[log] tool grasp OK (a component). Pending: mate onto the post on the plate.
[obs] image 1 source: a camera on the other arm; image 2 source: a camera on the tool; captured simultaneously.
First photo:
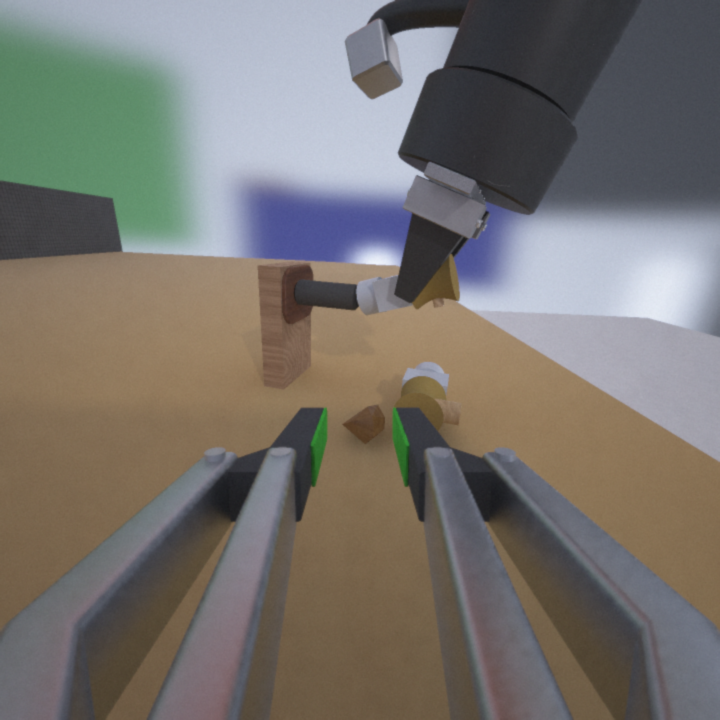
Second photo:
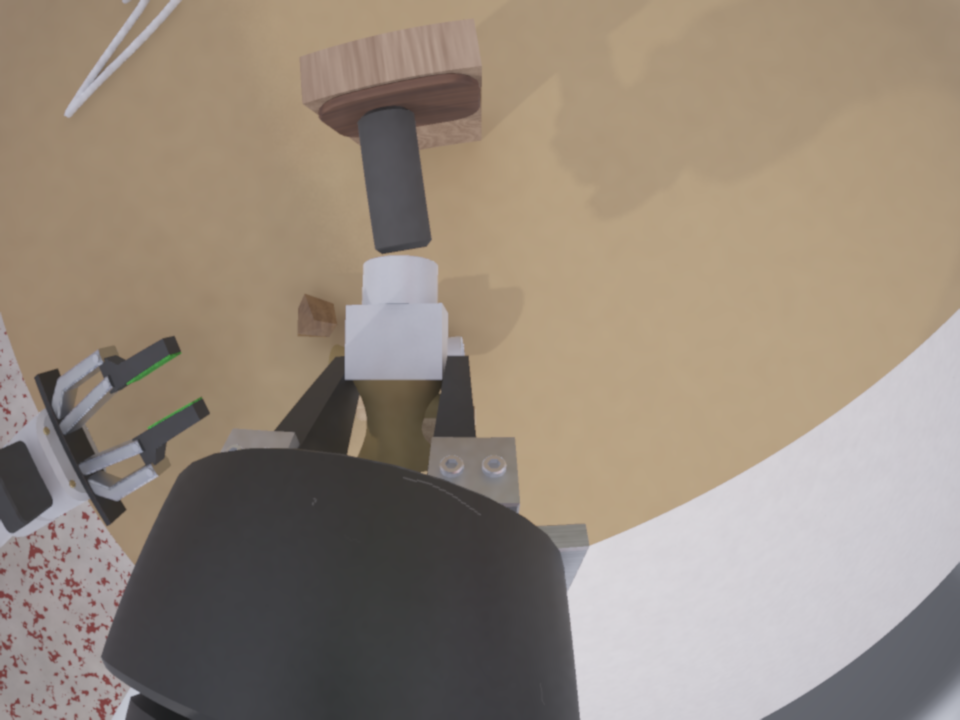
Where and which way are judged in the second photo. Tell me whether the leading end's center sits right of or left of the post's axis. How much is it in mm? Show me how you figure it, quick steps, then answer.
Leading end at (400, 265), post at (404, 250)
Gap along the axis ≈ 4.6 mm
Pushed straight on, it lands at (398, 251)
Its miss has a component of 5.8 px left
Scale that way ≈ 3.1 px/mm
Offset = 5.8 / 3.1 = 1.9 mm
=> 1.9 mm left
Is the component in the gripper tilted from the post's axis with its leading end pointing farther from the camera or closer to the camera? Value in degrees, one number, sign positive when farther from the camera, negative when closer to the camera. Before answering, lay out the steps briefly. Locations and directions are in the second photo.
If it were straight, the component would be seen about 92° from end-on
It's seen about 75° from end-on
Its rear end leans 92 - 75 = 17° closer to the camera, so its leading end points farther from the camera
=> 17
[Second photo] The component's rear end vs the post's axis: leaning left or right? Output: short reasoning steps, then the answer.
Leading end at (400, 265)
50 mm back along its center line: (399, 421)
If it were straight, that would be at (426, 408)
The difference has a component of 27.2 px left
At about 2.98 px/mm, that's 27.2 / 2.98 = 9.1 mm
Its rear end leans asin(9.1 / 50) = 10° that way, so its leading end points right
=> left
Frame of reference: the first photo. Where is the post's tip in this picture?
(358, 297)
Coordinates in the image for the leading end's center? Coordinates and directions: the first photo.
(364, 298)
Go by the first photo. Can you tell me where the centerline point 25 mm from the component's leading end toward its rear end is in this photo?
(397, 291)
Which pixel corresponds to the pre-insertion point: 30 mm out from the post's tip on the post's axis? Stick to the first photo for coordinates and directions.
(400, 301)
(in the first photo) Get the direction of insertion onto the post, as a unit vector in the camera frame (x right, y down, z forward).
[-0.97, -0.13, 0.22]
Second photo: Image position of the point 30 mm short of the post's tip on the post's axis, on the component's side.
(419, 339)
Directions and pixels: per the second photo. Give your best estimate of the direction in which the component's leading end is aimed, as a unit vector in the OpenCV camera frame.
[0.00, -1.00, 0.03]
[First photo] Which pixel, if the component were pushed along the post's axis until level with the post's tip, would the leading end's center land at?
(357, 298)
